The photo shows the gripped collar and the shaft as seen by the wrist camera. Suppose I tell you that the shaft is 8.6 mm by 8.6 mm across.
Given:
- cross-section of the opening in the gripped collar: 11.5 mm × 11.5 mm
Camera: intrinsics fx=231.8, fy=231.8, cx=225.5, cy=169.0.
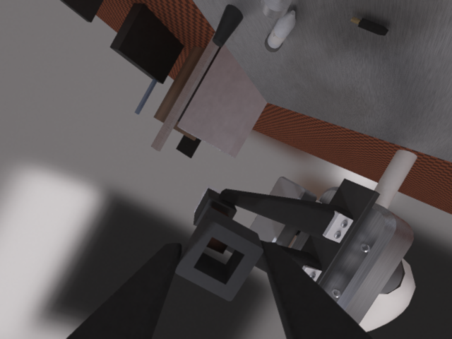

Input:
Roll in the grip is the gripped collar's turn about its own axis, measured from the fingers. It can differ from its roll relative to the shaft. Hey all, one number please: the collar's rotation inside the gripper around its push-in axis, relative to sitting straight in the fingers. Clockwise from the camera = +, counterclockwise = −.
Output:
31°

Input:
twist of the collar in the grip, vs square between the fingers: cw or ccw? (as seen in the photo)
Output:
cw

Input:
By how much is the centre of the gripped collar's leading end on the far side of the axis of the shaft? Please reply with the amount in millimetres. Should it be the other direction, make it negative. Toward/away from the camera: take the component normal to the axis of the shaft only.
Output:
0

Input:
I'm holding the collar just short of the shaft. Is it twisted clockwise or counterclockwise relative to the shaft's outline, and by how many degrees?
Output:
Clockwise, 2 degrees.

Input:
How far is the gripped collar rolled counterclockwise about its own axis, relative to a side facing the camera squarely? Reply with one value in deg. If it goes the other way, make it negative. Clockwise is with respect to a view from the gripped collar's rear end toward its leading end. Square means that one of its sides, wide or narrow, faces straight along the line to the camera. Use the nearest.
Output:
-28

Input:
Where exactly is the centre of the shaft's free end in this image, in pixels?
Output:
(218, 239)

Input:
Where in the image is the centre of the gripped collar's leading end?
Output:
(219, 243)

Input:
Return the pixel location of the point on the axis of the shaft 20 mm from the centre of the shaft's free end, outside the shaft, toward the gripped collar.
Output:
(222, 272)

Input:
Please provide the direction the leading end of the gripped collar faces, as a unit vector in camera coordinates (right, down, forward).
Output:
[-0.01, -0.15, 0.99]

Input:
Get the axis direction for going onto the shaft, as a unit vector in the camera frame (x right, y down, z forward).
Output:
[-0.09, -0.16, 0.98]

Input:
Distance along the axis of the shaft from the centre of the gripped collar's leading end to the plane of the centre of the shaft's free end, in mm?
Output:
3 mm

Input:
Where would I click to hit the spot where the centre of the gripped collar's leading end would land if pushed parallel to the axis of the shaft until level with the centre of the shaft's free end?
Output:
(219, 240)
